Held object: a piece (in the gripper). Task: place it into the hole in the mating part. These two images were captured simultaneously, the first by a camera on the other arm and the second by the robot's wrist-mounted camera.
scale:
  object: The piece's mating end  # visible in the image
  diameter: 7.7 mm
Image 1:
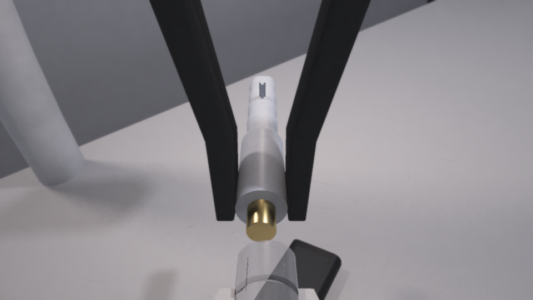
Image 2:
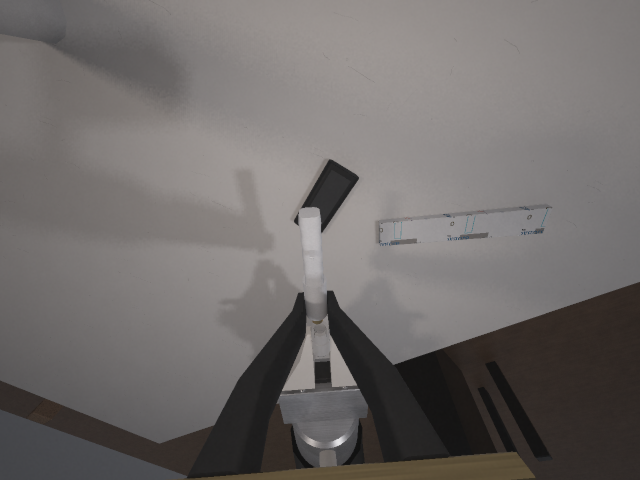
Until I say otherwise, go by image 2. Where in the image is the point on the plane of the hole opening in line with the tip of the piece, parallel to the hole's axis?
[318, 328]

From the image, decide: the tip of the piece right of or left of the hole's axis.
Left

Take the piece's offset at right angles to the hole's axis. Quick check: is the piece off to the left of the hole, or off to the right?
It's off to the left.

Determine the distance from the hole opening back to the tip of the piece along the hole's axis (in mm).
8.6 mm

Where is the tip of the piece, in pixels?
[317, 319]

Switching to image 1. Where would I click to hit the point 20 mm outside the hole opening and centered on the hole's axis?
[266, 202]

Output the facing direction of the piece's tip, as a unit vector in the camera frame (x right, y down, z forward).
[0.00, 0.59, -0.81]

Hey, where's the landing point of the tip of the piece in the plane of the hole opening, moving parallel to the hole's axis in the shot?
[260, 260]

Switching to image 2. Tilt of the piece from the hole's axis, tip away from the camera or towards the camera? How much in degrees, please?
Away, 4°

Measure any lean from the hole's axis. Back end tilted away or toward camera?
toward

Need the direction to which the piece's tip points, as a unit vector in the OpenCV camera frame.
[0.04, 0.84, 0.54]

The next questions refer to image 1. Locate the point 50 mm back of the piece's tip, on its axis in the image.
[262, 126]

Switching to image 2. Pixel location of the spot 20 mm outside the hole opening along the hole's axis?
[318, 307]

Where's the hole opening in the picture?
[319, 328]

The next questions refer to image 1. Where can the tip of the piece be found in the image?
[261, 232]

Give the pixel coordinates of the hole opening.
[266, 260]
